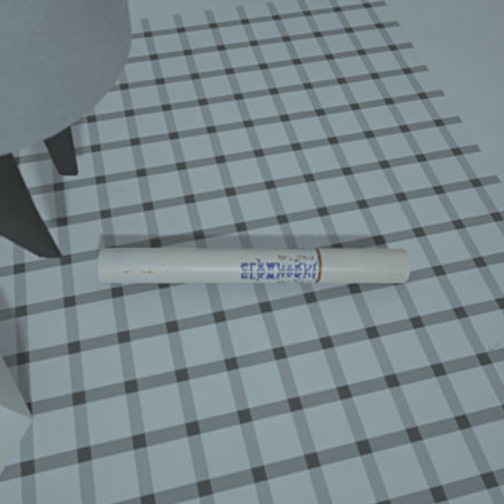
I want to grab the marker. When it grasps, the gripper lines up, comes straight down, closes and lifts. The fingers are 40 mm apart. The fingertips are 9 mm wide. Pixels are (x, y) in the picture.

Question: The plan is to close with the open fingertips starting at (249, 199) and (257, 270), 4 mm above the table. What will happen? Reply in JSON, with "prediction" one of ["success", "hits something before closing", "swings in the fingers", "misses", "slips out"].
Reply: {"prediction": "hits something before closing"}
